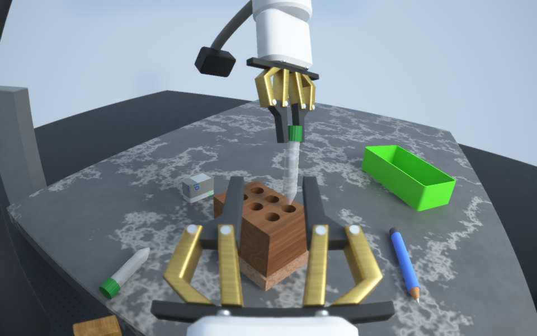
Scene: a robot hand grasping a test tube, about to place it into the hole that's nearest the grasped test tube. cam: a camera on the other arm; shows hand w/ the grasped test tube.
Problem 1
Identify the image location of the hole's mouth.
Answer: [288, 208]
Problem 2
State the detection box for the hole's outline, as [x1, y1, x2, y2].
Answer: [281, 204, 295, 212]
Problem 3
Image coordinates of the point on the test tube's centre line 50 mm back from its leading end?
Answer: [291, 153]
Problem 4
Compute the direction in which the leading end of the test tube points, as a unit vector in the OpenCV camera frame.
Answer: [-0.05, 0.99, 0.16]
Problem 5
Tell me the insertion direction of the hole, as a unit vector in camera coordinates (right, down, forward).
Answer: [-0.07, 0.91, 0.42]
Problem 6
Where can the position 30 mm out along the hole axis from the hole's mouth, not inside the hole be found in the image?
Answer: [291, 181]
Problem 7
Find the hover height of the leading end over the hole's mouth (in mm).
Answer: 4.6 mm
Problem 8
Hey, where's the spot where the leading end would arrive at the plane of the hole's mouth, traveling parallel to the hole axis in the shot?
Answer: [288, 208]
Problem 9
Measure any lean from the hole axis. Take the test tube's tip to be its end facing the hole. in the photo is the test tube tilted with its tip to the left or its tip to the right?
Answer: right
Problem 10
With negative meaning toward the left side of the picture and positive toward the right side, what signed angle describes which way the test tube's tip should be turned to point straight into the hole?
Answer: -3°
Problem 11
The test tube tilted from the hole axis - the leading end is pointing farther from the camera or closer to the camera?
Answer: Closer
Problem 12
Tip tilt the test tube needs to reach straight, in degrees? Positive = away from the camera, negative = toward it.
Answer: +16°
